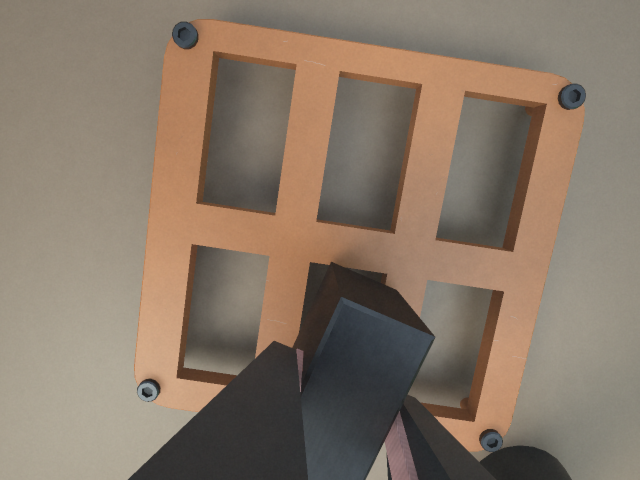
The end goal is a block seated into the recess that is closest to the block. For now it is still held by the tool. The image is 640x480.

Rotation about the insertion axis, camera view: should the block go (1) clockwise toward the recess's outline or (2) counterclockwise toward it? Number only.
2

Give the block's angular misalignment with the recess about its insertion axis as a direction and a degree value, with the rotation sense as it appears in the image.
clockwise 15 deg
